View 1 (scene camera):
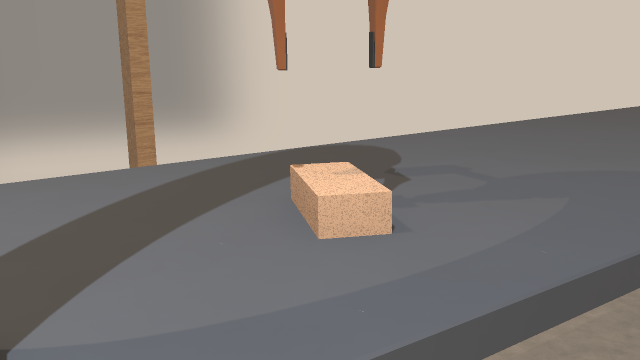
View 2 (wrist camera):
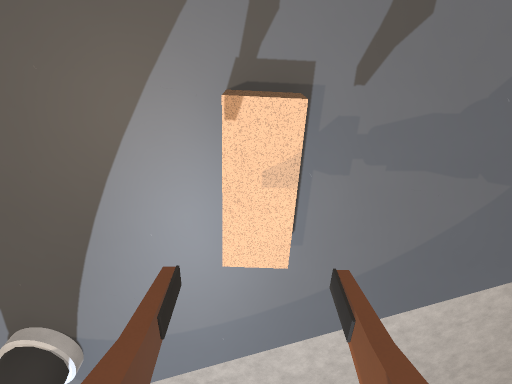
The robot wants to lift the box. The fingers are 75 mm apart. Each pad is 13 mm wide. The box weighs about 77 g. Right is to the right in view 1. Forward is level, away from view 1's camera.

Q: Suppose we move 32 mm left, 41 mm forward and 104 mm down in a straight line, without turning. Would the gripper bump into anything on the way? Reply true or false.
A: true
